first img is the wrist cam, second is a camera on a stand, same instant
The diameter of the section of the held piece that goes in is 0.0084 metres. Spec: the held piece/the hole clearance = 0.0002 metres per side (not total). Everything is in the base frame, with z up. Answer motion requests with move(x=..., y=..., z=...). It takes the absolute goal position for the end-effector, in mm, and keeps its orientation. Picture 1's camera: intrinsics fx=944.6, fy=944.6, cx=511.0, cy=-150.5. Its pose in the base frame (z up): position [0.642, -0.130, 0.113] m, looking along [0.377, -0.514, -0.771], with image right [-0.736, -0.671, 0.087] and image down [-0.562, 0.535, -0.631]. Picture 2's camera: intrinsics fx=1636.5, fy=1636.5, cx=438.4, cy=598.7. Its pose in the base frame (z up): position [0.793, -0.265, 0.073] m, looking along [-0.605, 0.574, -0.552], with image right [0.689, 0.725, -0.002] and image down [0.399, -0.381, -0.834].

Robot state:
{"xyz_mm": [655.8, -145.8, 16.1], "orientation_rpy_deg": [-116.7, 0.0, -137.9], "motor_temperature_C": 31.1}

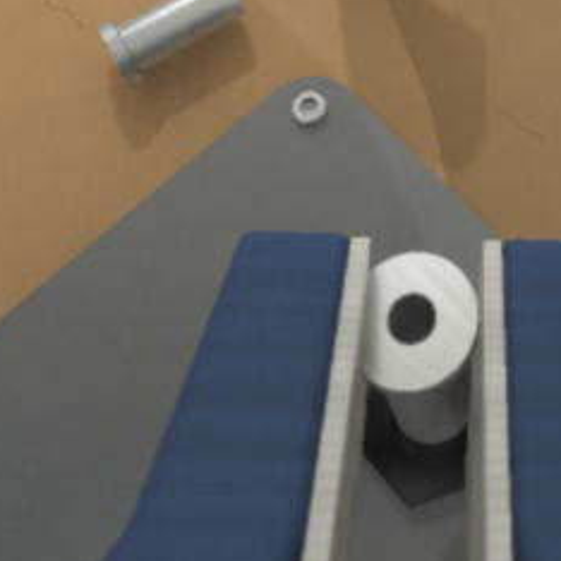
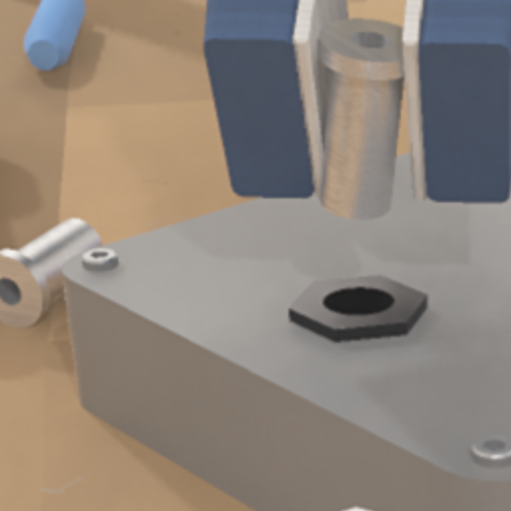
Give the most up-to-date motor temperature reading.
31.1 C
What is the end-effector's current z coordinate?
16.1 mm
